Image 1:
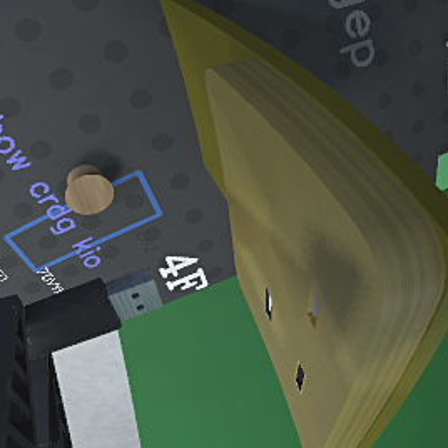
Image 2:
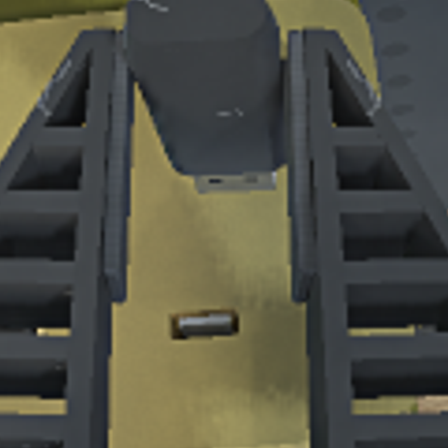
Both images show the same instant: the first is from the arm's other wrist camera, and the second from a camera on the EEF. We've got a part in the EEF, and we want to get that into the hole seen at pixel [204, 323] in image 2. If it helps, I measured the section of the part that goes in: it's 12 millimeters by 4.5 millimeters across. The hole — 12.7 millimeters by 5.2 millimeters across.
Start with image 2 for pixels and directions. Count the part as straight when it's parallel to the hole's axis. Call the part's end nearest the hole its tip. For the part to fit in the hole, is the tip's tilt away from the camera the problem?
Yes
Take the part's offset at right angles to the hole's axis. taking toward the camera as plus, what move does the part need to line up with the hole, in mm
+11.3 mm
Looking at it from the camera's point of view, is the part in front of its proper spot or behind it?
behind
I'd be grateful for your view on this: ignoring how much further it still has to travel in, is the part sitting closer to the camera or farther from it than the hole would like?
farther
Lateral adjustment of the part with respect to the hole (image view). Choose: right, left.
Left
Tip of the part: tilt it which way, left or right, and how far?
1.8° to the left
